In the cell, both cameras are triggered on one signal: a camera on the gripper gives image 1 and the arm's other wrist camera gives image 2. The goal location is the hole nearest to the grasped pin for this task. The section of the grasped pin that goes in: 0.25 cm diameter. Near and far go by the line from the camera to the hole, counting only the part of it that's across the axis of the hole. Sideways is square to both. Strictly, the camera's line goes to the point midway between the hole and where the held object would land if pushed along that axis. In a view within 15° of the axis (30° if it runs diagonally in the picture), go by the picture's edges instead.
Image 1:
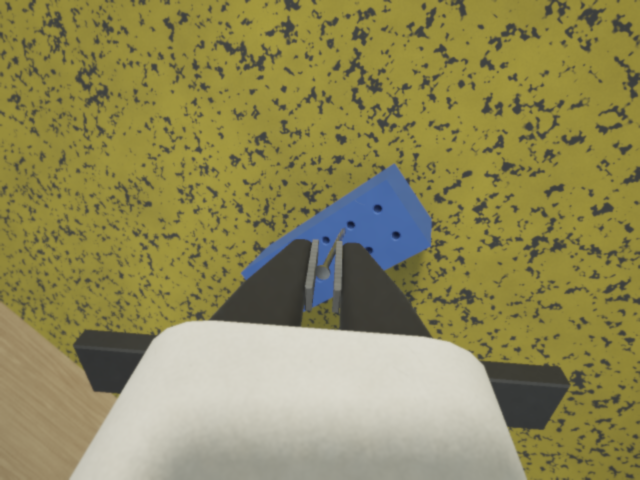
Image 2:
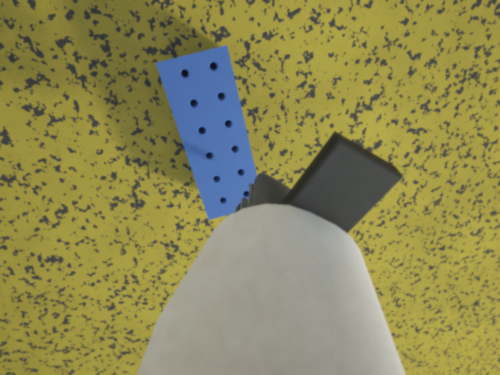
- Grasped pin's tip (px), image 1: (345, 227)
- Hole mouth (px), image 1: (350, 225)
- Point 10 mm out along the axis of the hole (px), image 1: (346, 233)
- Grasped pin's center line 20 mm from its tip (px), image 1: (334, 249)
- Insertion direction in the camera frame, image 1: [0.27, -0.37, 0.89]
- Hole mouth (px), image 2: (240, 172)
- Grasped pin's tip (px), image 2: (249, 183)
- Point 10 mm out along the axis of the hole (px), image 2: (243, 178)
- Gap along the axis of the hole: 13 mm
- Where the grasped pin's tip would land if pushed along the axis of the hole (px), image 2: (246, 174)
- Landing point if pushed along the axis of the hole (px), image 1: (351, 217)
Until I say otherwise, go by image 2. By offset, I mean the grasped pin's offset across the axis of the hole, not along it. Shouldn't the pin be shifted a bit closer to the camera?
Yes
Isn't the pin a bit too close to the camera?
No
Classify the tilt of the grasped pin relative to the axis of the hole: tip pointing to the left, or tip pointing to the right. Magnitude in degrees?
Can't tell exactly from this view: somewhere between 25 degrees left and 11 degrees right. I'd look again from closer, or from another side.
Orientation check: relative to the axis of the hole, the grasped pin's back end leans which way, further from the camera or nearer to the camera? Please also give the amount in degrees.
Can't tell exactly from this view: somewhere between 27 degrees nearer and 11 degrees further. I'd look again from closer, or from another side.
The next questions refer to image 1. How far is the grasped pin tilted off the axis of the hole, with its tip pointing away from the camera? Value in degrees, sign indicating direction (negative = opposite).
-5
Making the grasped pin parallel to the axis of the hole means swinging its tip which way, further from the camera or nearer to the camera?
Further
